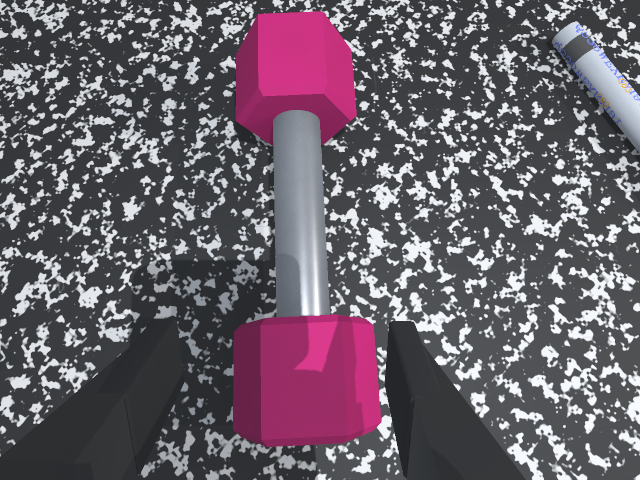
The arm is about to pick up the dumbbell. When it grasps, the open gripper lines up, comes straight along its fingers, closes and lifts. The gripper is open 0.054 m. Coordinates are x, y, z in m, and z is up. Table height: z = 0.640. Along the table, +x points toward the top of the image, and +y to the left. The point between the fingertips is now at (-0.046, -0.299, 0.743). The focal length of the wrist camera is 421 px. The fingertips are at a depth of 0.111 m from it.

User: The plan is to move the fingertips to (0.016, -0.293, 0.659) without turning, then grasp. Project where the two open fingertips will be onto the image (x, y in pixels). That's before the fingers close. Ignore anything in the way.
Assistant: (234, 225) and (343, 226)

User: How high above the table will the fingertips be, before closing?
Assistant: 0.019 m

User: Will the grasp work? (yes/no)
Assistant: yes

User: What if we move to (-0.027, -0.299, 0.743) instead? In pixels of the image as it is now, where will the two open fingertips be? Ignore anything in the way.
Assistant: (187, 279) and (383, 281)

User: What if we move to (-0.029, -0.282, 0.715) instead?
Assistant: (161, 302) and (320, 303)

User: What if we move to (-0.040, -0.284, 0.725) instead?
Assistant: (155, 333) and (329, 335)

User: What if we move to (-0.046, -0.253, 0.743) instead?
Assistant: (7, 351) and (211, 354)

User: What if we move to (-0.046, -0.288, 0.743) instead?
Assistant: (141, 351) and (345, 354)

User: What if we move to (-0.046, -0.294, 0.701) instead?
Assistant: (205, 353) and (355, 355)

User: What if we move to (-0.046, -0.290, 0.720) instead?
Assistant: (178, 353) and (348, 355)
